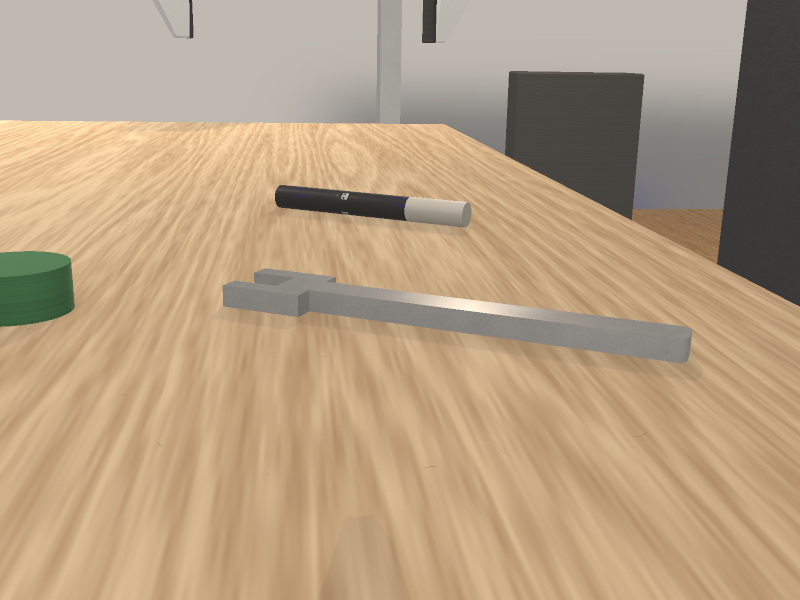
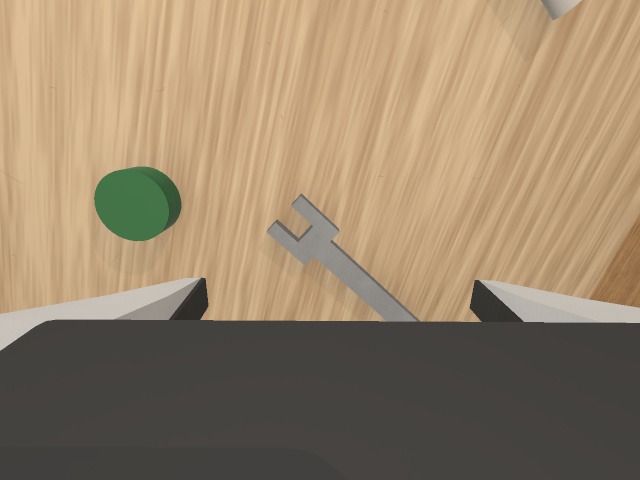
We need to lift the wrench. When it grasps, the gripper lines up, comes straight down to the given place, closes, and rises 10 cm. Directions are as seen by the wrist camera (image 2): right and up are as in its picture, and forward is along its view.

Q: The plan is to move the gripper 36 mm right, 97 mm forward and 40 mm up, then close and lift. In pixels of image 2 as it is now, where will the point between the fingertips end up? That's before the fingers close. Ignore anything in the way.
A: (383, 211)

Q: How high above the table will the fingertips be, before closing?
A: 7 mm

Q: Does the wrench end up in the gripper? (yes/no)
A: no
